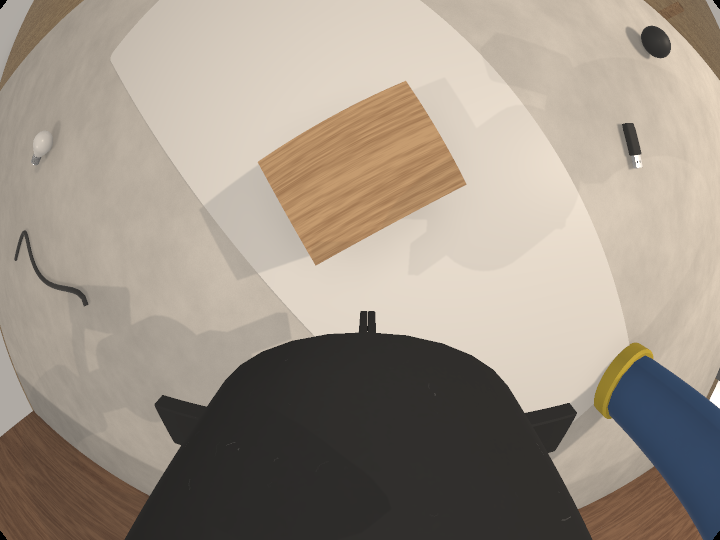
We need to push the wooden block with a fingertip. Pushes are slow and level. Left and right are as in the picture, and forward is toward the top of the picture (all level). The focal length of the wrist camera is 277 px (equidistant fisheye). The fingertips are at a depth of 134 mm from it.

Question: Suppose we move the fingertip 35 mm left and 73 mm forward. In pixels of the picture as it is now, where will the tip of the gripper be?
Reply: [292, 176]

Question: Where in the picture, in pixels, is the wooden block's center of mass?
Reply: [362, 176]

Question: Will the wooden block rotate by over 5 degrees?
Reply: Yes.
